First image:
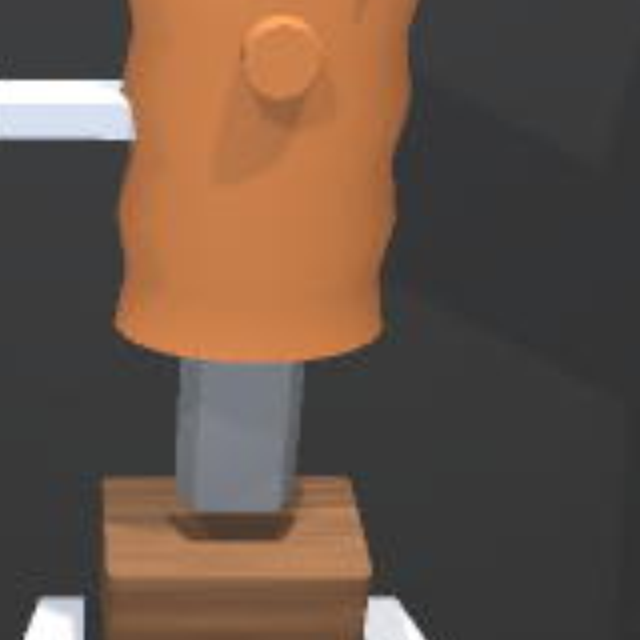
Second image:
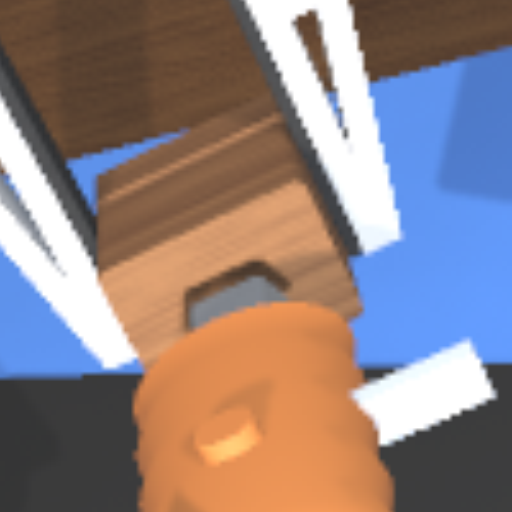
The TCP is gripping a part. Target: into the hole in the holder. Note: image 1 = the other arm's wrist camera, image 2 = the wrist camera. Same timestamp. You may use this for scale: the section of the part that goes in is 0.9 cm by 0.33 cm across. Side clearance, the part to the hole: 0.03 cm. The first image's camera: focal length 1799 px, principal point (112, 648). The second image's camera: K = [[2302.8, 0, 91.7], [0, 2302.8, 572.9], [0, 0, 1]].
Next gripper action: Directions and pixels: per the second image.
It's lined up and straight, so push it straight in.
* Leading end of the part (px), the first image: (234, 500)
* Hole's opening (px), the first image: (233, 524)
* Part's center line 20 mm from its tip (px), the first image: (253, 256)
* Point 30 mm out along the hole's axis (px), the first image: (260, 147)
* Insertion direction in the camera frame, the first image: [-0.02, 0.79, 0.62]
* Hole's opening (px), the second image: (231, 295)
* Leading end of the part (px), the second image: (232, 305)
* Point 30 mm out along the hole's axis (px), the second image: (256, 452)
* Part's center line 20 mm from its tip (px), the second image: (248, 406)
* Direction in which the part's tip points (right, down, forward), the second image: [-0.01, -0.50, 0.87]
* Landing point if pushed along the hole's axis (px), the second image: (230, 294)
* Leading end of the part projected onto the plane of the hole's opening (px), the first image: (233, 525)
